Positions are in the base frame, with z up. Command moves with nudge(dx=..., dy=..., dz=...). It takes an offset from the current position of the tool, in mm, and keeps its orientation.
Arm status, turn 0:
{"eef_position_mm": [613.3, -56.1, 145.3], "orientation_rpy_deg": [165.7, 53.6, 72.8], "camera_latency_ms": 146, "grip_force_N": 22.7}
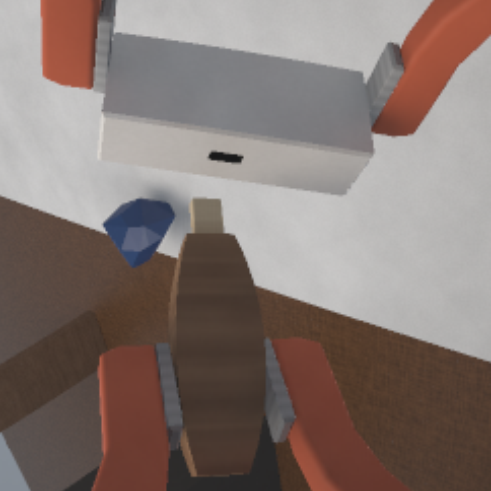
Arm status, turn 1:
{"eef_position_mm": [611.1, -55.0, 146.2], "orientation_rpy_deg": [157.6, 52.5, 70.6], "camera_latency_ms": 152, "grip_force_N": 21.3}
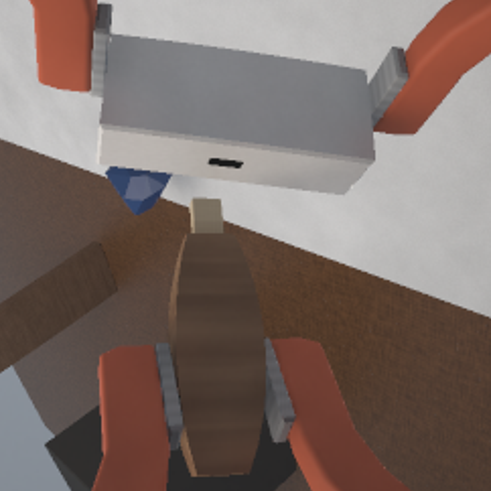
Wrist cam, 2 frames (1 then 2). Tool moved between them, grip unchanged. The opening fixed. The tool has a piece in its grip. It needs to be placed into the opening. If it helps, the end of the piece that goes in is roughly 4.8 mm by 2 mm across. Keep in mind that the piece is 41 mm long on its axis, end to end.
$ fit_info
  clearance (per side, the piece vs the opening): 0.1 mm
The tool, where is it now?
[611.1, -55.0, 146.2]
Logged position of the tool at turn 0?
[613.3, -56.1, 145.3]
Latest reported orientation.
[157.6, 52.5, 70.6]
